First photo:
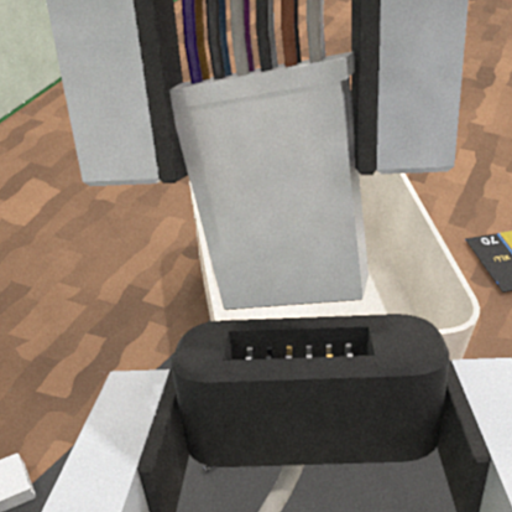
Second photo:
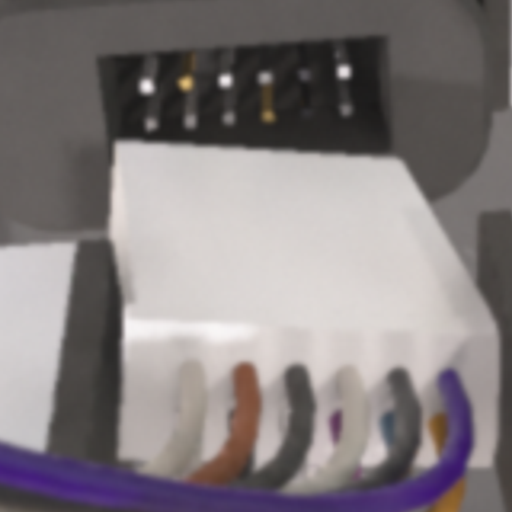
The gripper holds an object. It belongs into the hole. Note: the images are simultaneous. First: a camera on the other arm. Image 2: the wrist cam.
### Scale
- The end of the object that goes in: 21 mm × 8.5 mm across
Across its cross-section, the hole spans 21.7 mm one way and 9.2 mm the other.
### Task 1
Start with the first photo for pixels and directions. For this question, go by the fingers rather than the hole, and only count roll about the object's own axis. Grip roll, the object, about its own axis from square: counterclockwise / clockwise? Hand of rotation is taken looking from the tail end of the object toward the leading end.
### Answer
clockwise
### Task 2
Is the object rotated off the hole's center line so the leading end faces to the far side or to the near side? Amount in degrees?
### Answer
0°
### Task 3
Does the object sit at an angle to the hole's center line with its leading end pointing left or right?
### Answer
right
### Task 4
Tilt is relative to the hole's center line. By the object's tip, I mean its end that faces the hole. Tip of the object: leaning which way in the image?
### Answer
Right
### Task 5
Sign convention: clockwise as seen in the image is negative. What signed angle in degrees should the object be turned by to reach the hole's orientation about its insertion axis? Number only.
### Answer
11
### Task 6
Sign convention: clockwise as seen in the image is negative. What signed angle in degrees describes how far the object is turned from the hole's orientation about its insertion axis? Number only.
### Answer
-11
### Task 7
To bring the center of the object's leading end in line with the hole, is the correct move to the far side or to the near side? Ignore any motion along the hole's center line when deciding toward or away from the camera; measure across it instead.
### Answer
near side
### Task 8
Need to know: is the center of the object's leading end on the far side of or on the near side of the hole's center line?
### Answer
far side
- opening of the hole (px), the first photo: [298, 342]
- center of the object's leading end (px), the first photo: [297, 294]
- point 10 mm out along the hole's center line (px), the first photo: [295, 278]
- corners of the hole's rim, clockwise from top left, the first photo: [228, 331], [368, 326], [375, 355], [222, 360]
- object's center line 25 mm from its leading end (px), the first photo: [264, 108]
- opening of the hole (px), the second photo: [247, 105]
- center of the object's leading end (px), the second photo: [254, 203]
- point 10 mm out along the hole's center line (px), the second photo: [247, 153]
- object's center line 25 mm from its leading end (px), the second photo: [307, 364]
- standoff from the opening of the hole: 5.2 mm
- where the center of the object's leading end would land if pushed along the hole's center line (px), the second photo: [253, 176]
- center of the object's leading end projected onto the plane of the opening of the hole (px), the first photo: [298, 325]
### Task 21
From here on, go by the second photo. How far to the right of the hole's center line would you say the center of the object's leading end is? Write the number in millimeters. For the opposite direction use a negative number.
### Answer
0.5
